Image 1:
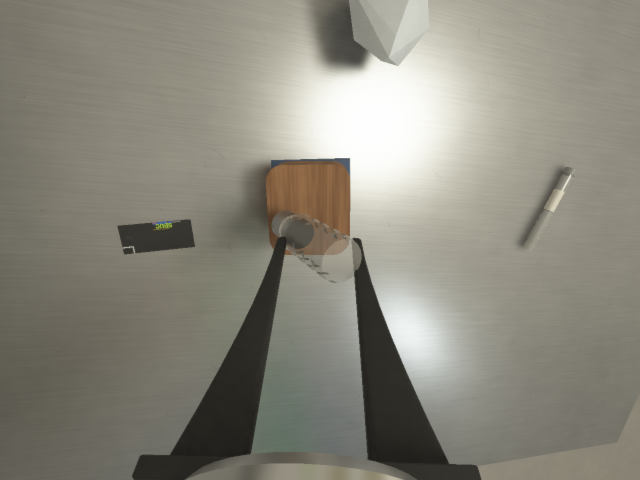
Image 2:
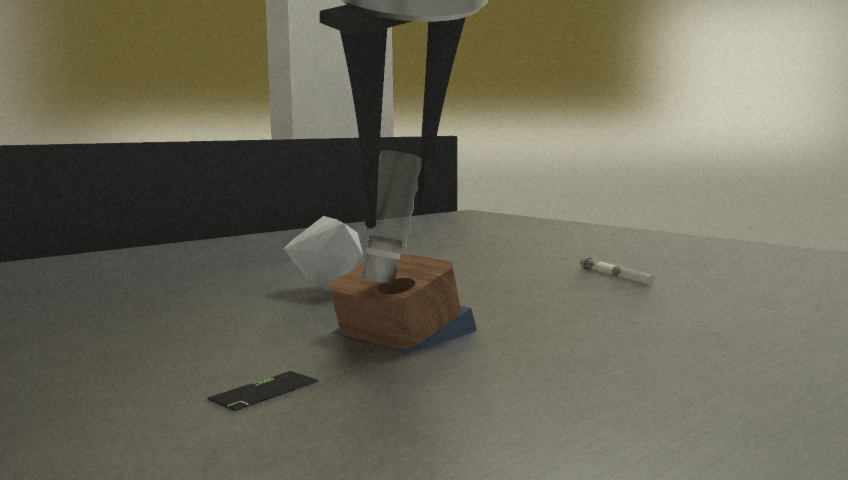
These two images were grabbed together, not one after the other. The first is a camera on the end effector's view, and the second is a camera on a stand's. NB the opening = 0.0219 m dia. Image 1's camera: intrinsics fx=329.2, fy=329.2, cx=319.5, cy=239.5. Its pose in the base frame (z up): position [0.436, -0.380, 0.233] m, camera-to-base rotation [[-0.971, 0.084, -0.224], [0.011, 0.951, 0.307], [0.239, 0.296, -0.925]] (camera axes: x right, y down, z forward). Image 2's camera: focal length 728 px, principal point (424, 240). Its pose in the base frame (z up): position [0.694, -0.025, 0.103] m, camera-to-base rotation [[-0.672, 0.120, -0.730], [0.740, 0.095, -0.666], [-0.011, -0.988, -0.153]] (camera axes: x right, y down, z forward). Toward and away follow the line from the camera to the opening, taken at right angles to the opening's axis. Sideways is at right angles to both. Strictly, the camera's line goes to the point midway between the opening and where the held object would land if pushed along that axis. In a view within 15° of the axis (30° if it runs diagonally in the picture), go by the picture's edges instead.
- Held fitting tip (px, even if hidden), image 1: (284, 223)
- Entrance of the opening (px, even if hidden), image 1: (294, 232)
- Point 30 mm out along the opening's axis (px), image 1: (289, 246)
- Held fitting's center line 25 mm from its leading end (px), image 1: (299, 234)
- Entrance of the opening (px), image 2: (396, 285)
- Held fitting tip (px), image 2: (378, 281)
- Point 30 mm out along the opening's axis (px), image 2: (386, 238)
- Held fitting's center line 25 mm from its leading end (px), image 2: (385, 238)
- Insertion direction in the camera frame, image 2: [0.19, 0.92, 0.34]
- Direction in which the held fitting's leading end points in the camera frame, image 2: [-0.18, 0.98, -0.02]
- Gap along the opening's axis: 5 mm
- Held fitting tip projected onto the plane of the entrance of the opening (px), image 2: (379, 288)
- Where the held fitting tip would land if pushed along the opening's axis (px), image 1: (285, 222)
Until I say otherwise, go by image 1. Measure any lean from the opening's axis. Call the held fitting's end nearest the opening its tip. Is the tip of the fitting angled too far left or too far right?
Too far left
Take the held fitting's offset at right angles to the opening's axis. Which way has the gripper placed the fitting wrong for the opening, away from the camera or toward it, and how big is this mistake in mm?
Toward the camera, 5 mm.
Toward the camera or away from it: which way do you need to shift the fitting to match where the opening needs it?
Away
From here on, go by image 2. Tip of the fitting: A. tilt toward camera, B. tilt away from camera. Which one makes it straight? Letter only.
B
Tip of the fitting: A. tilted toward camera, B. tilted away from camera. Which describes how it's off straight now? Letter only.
A
